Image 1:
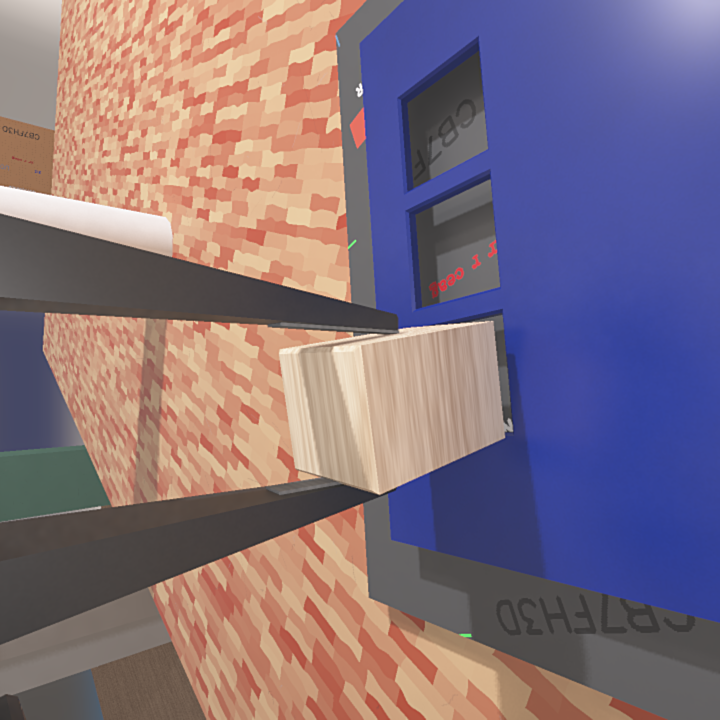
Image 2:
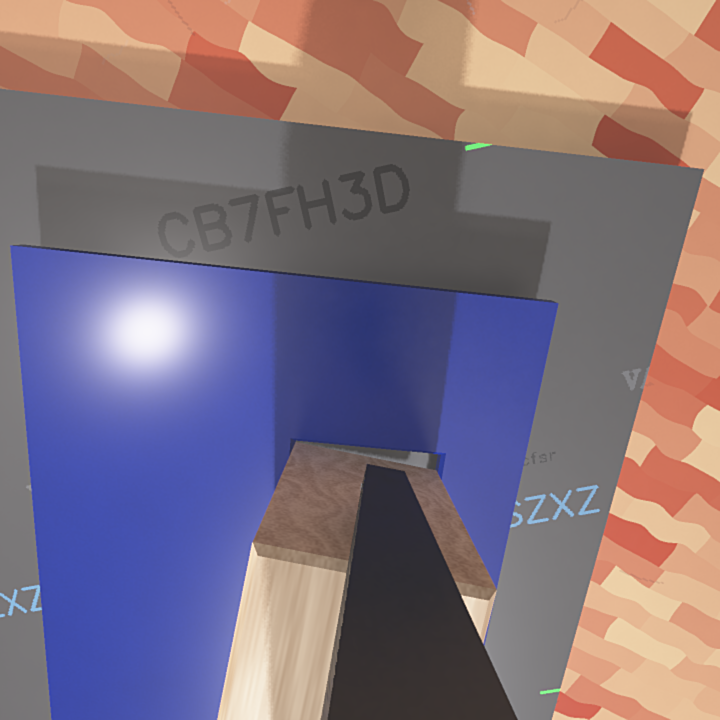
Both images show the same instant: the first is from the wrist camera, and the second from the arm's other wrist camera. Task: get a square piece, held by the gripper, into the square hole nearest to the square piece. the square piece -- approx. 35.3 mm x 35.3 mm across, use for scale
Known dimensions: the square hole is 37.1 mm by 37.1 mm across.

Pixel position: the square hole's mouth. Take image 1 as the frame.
(458, 377)

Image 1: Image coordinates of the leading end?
(454, 378)

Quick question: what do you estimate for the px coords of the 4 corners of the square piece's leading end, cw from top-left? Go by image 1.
(412, 330), (492, 324), (503, 432), (423, 422)

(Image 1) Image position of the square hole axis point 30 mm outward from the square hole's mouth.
(392, 377)

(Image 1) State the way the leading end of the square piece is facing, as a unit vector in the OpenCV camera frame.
[0.75, -0.16, 0.64]

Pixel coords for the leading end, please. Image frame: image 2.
(351, 521)

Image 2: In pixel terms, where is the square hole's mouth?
(360, 513)

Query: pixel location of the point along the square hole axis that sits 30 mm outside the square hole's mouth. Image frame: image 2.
(360, 598)

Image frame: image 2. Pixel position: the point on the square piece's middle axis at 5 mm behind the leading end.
(351, 530)

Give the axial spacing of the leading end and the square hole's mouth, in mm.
4.7

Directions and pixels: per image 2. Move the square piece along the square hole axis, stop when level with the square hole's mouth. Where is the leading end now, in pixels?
(352, 511)

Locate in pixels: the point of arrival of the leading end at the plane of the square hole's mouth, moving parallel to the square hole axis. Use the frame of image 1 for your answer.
(464, 378)

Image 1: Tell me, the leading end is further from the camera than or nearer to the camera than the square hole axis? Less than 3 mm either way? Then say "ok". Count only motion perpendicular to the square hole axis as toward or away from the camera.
ok

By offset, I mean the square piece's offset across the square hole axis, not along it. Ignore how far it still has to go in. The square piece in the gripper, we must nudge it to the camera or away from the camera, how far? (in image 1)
Away from the camera, 2.3 mm.

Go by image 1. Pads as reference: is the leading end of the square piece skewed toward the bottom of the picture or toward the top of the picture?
Up

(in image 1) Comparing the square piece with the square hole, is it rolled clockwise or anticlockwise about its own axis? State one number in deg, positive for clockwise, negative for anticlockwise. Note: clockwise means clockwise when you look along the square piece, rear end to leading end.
6

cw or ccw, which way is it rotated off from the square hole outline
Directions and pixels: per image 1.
cw

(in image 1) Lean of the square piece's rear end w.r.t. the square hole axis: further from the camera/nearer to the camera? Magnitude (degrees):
1° nearer

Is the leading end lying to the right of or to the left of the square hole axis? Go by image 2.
Left
